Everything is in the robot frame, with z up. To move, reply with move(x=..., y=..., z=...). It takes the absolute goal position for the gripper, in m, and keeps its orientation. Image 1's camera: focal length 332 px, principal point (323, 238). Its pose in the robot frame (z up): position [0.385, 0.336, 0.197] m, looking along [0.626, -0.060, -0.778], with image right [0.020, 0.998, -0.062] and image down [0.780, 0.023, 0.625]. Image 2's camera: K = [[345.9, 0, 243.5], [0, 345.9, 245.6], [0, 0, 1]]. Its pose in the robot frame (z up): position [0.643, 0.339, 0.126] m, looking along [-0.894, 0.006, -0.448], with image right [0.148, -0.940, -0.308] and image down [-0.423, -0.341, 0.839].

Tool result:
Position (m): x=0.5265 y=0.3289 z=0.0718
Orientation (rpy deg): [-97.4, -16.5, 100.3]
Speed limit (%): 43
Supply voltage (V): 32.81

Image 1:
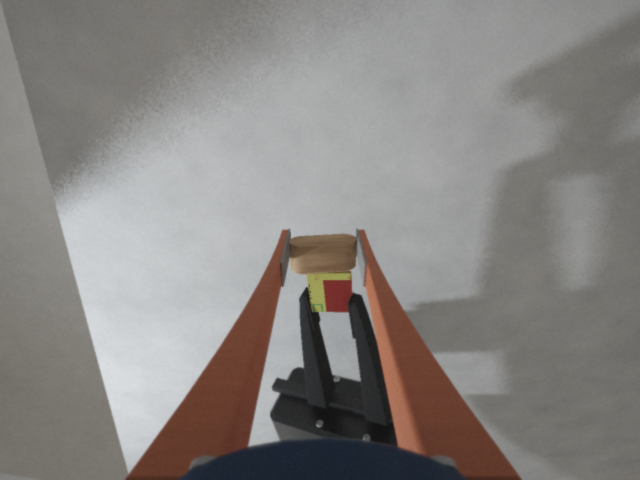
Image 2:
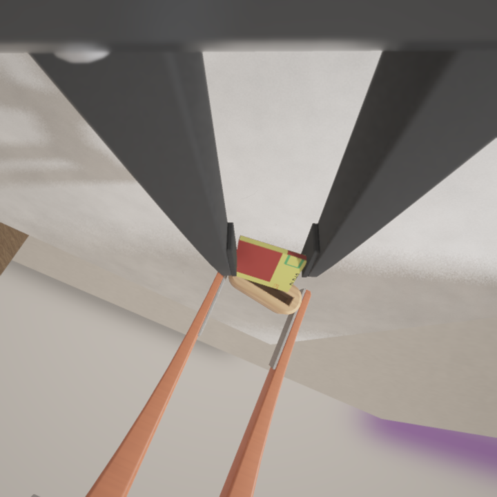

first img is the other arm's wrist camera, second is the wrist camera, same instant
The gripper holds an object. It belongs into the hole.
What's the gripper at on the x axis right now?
0.5265 m
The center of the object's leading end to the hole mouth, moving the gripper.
move(x=0.5238, y=0.3264, z=0.0717)
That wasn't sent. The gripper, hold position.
move(x=0.5265, y=0.3289, z=0.0718)
